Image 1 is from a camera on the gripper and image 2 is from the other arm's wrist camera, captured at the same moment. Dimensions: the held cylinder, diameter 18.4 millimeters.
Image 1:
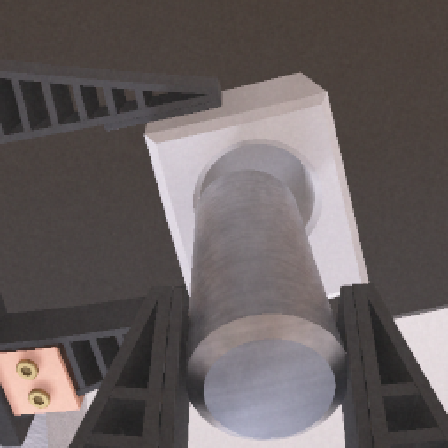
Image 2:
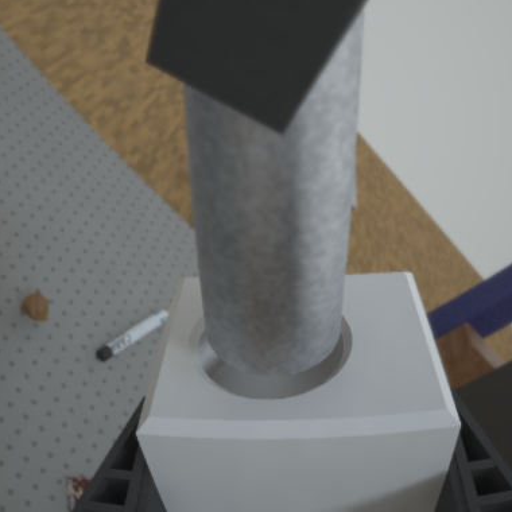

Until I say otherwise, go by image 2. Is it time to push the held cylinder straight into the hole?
No. Swing the held cylinder's rear end 2° to the left and 4° further from the camera, pivoting on its tip. Move the held cylinder 3 mm further from the camera. Then slide it straight in.
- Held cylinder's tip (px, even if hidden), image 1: (246, 213)
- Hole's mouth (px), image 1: (258, 201)
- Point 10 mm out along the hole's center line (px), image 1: (265, 218)
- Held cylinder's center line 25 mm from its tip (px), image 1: (254, 275)
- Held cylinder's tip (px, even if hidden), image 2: (273, 335)
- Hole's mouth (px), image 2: (269, 338)
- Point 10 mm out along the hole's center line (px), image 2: (266, 285)
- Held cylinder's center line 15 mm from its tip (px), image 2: (272, 251)
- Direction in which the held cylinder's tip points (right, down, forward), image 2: [-0.02, 0.92, 0.40]
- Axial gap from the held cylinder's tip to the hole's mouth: 3 mm
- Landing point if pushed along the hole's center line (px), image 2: (274, 351)
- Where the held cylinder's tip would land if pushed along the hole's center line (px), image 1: (245, 208)
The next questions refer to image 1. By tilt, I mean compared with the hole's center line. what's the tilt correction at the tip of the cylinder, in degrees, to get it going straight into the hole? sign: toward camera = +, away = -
-2°
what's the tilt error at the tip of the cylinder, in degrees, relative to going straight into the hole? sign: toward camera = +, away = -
+2°
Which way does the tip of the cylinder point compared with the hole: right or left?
Right
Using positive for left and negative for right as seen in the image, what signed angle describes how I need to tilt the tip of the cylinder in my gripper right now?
4°
